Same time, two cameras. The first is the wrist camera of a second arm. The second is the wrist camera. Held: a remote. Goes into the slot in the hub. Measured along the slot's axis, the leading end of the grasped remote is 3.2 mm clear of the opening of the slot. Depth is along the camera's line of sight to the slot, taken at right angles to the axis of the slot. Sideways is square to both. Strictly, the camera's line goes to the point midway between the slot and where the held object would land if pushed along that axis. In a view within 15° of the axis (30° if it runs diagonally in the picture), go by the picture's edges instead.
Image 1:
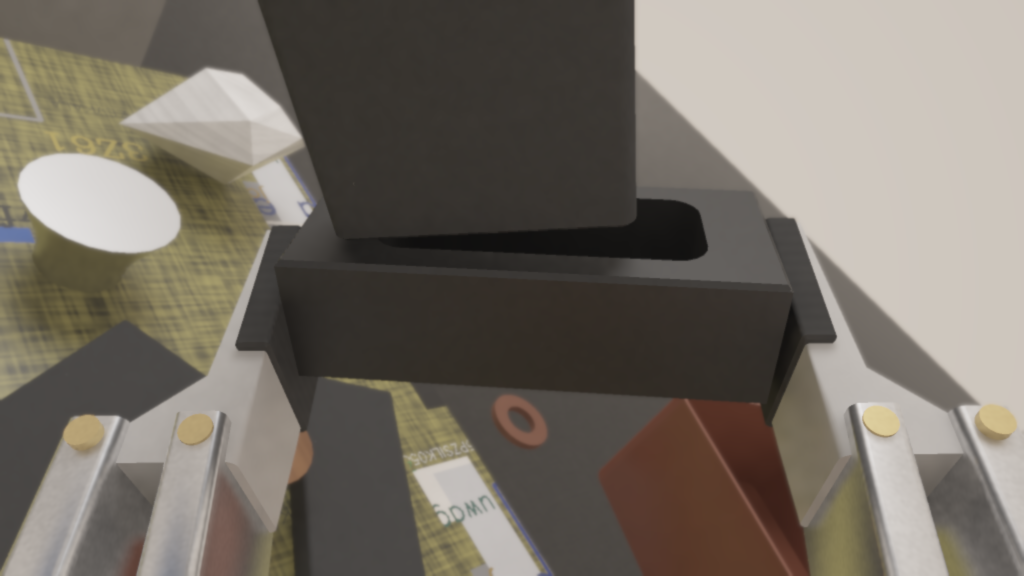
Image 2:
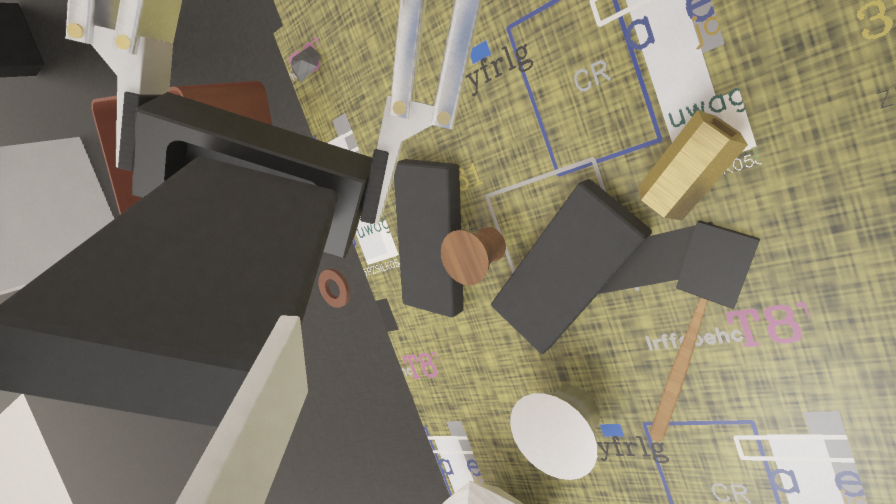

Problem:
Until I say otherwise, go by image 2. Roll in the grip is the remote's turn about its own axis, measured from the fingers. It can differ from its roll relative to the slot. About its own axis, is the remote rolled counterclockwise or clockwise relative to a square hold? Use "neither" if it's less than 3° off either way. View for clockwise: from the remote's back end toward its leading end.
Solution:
clockwise

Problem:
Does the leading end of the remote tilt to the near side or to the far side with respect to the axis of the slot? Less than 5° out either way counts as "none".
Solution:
far side

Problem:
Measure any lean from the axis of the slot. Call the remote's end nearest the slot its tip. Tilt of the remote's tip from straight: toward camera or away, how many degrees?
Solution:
Away, 10.0°

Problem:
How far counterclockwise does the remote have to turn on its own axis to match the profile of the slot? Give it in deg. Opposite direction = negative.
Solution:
-1.2

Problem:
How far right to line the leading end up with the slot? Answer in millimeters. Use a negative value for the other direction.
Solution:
-7

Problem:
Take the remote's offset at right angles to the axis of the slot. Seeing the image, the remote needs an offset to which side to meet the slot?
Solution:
The left

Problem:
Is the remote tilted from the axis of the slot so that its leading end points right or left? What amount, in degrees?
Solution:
left, 1.3°

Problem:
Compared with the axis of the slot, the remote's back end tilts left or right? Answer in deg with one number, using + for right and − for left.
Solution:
1.3
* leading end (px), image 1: (486, 209)
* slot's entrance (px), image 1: (542, 222)
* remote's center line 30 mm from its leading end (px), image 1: (456, 26)
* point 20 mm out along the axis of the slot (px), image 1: (544, 103)
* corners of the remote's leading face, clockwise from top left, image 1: (360, 195), (625, 179), (629, 226), (343, 240)
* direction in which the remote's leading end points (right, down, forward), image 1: [0.11, 0.75, 0.66]
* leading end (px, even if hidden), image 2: (265, 193)
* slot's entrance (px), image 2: (242, 188)
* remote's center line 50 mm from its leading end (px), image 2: (224, 251)
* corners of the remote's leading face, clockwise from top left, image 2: (199, 158), (335, 192), (327, 226), (194, 194)
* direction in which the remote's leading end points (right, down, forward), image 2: [-0.08, -0.39, 0.92]
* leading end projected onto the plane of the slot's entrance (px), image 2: (268, 189)
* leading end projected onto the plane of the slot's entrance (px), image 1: (487, 227)
